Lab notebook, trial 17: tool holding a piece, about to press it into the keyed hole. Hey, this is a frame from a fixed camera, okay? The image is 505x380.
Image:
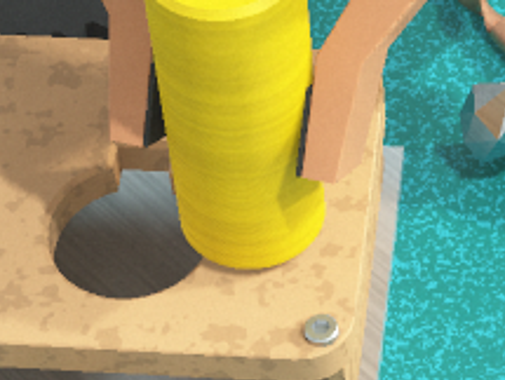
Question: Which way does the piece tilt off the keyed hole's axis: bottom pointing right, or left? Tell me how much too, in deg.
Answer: Left, 1 degree
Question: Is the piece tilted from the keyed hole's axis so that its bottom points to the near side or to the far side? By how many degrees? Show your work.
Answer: If it were straight, the piece would be seen about 38° from end-on
It's seen about 40° from end-on
Its back end leans 40 - 38 = 2° to the far side, so its bottom points to the near side
=> Near side, 2 degrees
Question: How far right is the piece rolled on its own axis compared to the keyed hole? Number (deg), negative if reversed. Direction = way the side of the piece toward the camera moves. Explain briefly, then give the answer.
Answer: Across its bottom, its midline runs from (191, 204) to (315, 228)
Matched to the keyed hole, that would run from (188, 212) to (317, 220)
So it's rolled about 10° left
=> -10
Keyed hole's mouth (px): (128, 227)
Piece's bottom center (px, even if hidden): (253, 216)
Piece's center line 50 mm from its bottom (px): (227, 13)
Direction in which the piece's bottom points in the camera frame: [0.01, 0.53, 0.85]
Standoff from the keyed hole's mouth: 0.9 mm
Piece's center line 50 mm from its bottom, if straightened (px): (222, 24)
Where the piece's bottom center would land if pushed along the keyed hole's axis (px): (253, 219)
